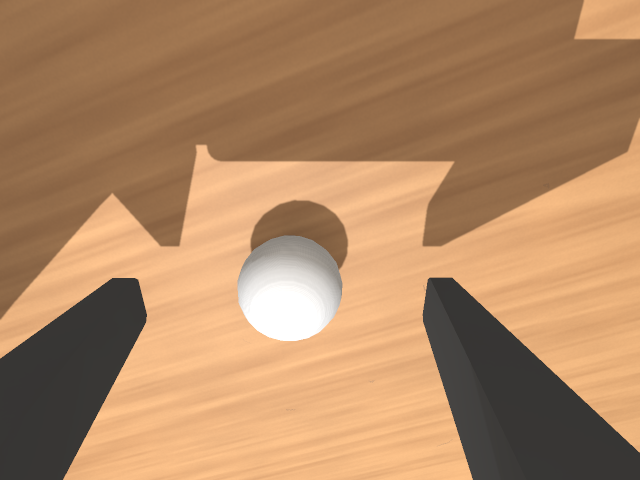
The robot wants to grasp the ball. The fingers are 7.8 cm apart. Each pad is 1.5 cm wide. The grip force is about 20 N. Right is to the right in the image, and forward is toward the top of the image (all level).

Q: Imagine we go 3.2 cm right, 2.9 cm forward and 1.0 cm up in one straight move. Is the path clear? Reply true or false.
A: true
